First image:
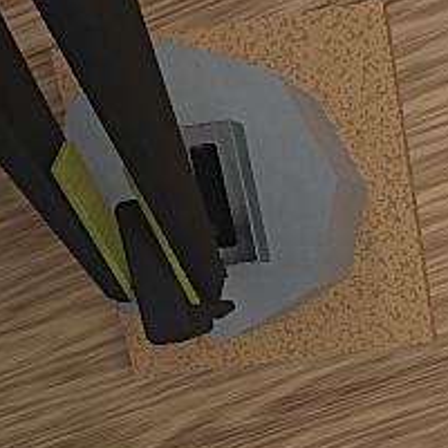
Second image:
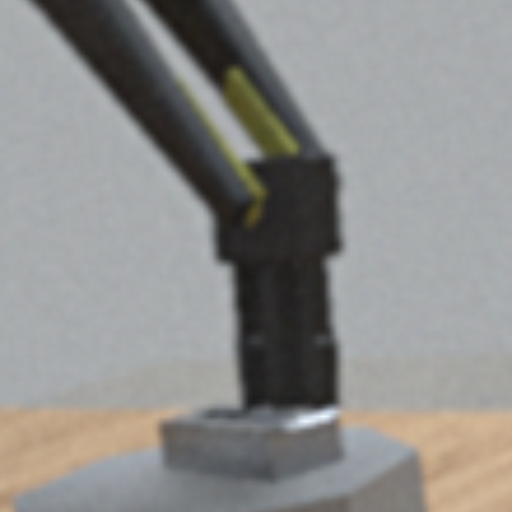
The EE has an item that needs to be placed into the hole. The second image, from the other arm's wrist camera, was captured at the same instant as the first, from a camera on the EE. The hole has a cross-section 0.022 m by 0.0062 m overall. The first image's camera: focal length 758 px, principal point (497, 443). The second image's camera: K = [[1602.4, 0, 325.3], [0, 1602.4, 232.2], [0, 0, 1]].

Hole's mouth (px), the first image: (213, 197)
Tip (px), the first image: (215, 269)
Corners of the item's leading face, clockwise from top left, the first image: (194, 227), (216, 224), (235, 309), (213, 313)
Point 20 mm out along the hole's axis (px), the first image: (175, 193)
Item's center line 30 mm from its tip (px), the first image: (169, 272)
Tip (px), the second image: (290, 410)
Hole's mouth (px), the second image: (244, 415)
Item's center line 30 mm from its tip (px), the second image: (274, 215)
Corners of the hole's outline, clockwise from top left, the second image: (190, 416), (220, 408), (302, 415), (271, 424)
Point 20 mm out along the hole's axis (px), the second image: (227, 294)
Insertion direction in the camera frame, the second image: [0.14, 0.99, 0.07]
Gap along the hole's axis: 2.3 mm
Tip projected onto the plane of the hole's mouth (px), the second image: (292, 424)
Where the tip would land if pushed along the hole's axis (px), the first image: (218, 268)

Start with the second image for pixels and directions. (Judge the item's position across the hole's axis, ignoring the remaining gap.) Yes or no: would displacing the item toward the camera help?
No

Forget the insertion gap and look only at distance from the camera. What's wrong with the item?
Too close to the camera.

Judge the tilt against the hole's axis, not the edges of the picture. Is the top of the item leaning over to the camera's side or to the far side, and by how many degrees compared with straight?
To the far side, 4 degrees.

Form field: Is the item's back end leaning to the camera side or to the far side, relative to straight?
The back end leans 4° to the far side.

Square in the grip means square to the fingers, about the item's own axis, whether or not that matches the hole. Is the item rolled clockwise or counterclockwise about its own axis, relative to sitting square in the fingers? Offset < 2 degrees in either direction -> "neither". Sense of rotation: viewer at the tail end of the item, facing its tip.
Counterclockwise

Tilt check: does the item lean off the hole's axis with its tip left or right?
Left

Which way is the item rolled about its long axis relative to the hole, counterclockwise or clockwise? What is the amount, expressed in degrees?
0 degrees

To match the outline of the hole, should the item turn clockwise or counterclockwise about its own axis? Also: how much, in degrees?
0 degrees

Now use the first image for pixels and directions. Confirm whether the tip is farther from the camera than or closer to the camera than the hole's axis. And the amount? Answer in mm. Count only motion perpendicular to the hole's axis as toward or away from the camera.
Farther, 0.7 mm
